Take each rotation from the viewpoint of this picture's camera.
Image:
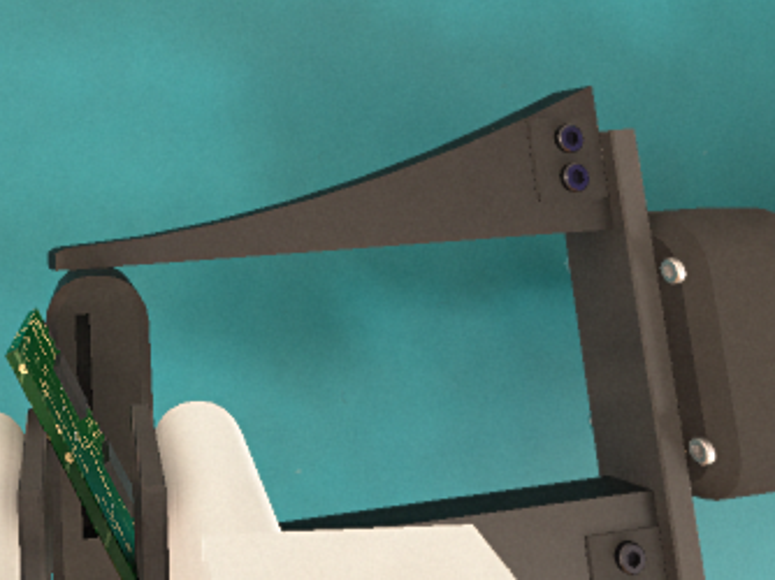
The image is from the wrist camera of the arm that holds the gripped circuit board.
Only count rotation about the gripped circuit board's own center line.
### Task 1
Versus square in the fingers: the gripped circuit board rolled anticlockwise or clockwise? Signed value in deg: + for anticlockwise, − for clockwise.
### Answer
+27

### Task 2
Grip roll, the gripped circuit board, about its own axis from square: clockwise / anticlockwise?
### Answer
anticlockwise
